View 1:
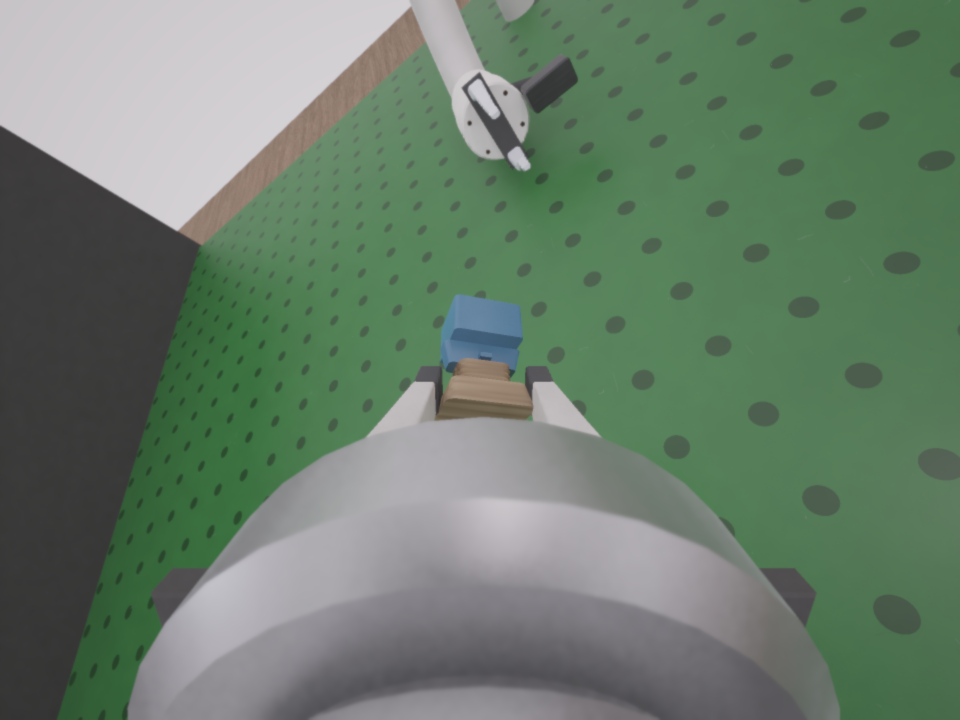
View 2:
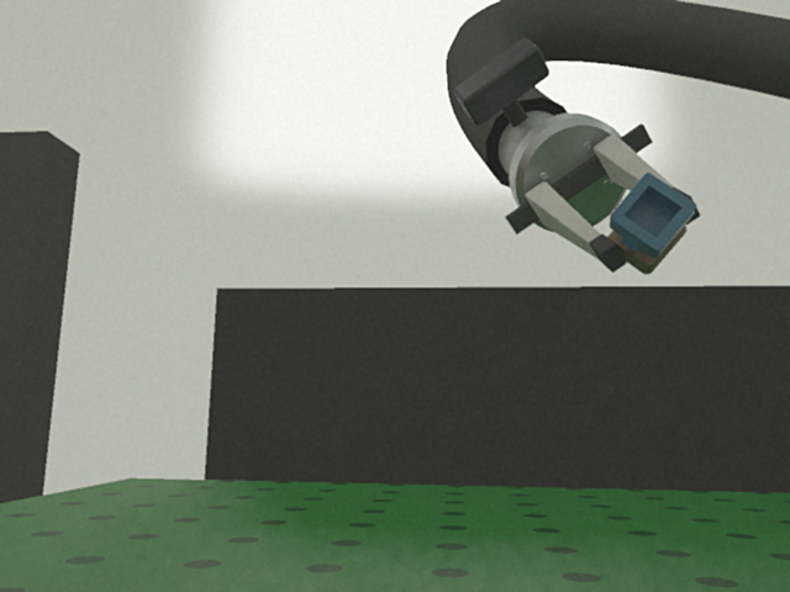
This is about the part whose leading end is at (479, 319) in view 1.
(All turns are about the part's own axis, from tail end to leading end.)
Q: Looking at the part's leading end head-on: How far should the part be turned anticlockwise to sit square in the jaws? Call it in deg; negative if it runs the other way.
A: -17.2
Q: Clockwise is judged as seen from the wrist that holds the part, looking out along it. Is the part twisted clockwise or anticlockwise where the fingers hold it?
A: Clockwise
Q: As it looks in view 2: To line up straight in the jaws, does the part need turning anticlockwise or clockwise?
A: Clockwise
